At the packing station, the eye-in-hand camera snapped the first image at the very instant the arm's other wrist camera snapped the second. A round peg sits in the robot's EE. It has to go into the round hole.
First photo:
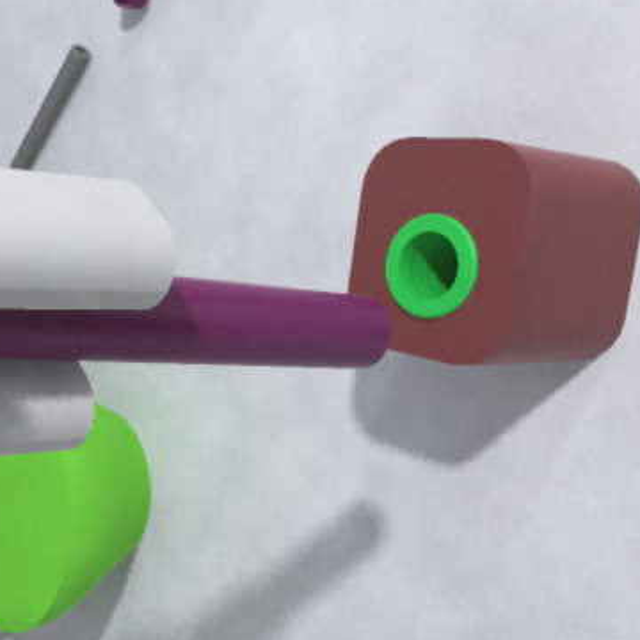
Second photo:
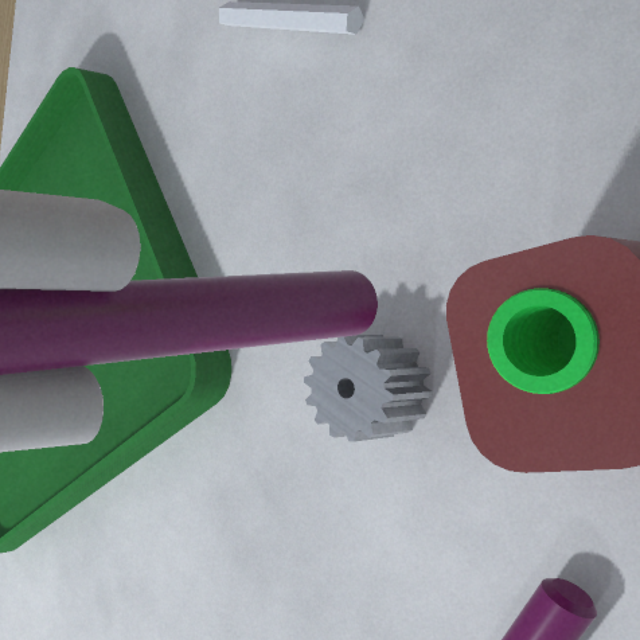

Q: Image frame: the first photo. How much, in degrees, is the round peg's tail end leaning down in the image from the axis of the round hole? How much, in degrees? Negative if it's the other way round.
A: -3

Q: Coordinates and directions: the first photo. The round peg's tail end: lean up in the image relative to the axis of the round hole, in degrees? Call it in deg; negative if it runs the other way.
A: 3

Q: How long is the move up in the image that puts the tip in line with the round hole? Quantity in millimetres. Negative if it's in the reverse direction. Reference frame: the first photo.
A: 12.7

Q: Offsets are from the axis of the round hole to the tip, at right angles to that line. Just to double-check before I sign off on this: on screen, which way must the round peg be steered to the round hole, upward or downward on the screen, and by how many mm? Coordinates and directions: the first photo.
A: Upward, 12.7 mm

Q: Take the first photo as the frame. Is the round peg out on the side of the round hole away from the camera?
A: No

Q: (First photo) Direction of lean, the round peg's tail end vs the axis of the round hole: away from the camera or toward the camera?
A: Toward

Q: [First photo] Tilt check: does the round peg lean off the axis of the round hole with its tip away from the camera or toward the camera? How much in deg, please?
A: Away, 3°
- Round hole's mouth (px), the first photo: [427, 266]
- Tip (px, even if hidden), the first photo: [365, 332]
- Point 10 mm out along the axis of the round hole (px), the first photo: [396, 264]
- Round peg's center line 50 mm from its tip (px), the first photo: [147, 318]
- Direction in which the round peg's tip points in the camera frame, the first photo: [0.80, 0.05, 0.60]
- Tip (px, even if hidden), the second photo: [355, 302]
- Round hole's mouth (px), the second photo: [538, 341]
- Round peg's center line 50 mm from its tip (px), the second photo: [151, 318]
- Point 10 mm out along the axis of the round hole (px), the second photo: [511, 341]
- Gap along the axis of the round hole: 35.2 mm
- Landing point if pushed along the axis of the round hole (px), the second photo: [457, 304]
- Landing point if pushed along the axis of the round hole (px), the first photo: [486, 331]
